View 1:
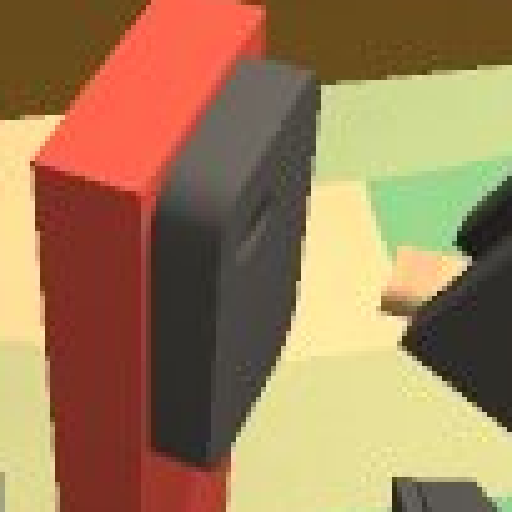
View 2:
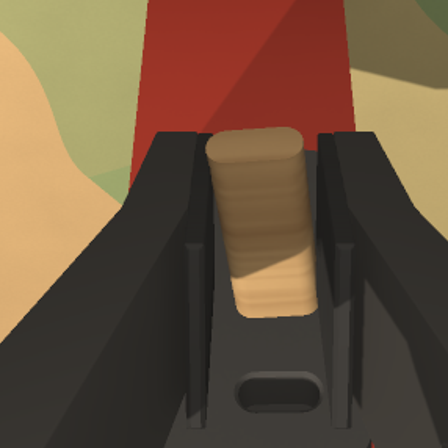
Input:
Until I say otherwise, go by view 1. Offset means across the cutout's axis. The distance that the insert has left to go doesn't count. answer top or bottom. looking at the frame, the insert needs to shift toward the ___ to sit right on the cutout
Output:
top
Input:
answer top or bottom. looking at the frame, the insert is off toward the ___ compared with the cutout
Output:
bottom
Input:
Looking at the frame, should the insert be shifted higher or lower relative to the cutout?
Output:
Higher
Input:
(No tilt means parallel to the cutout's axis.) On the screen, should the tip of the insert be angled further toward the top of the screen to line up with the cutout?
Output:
Yes
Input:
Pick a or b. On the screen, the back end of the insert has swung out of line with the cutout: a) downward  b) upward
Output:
b
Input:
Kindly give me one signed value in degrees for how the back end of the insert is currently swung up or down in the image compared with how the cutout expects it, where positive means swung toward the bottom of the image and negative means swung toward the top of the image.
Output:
-3°
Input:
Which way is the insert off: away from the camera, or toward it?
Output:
away
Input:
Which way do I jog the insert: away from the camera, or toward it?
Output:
toward
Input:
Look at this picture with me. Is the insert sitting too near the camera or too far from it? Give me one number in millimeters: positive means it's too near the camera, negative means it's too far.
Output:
-1 mm
